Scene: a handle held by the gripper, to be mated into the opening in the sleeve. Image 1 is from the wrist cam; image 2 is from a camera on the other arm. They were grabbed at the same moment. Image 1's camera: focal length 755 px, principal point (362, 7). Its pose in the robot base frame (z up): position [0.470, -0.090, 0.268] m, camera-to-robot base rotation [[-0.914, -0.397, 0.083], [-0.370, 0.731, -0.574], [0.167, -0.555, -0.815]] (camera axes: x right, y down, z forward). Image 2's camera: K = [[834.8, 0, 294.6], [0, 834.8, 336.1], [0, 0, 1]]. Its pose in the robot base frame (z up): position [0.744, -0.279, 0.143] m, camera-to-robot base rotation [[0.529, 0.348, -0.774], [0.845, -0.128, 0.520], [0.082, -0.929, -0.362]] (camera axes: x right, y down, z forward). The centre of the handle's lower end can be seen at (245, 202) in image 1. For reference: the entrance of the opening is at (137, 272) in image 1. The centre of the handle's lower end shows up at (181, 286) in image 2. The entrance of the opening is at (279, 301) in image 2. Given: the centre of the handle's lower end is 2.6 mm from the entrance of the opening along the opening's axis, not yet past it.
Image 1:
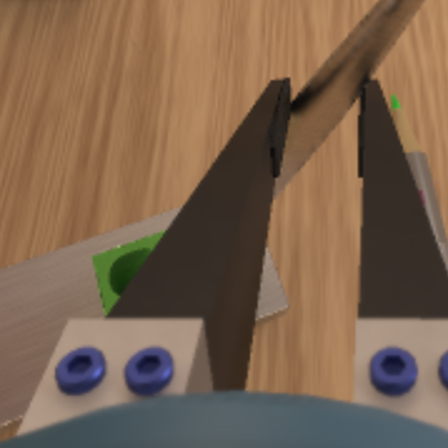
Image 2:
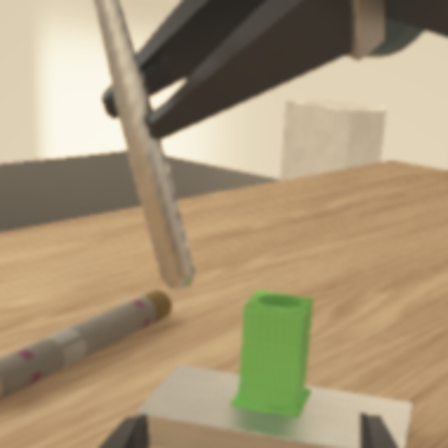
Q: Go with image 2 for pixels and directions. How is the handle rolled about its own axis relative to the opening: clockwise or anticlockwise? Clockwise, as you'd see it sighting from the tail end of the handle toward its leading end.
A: clockwise
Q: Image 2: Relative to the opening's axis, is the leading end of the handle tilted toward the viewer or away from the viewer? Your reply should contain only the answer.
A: toward
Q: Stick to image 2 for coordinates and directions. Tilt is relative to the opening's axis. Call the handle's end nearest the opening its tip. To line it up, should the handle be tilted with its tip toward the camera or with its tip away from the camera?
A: Tilt it 5° with its tip away from the camera.
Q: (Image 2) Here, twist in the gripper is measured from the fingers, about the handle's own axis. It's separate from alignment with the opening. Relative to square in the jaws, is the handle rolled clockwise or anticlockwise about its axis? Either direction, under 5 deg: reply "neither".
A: neither
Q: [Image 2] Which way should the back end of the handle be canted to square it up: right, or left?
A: It should be canted right.
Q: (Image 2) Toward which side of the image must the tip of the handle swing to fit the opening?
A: Left
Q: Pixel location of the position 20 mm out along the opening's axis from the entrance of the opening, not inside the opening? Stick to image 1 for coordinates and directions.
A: (131, 251)
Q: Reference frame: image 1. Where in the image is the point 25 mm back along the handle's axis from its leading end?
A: (275, 163)
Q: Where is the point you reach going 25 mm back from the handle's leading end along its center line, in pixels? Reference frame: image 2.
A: (162, 215)
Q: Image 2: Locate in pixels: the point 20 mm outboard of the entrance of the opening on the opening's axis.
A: (284, 244)
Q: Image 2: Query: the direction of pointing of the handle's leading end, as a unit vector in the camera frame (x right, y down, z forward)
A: [0.21, 0.94, 0.29]
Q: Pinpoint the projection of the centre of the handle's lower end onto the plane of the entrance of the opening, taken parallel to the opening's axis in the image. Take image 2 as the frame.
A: (181, 293)
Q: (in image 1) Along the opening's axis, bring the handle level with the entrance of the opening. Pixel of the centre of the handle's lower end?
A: (244, 205)
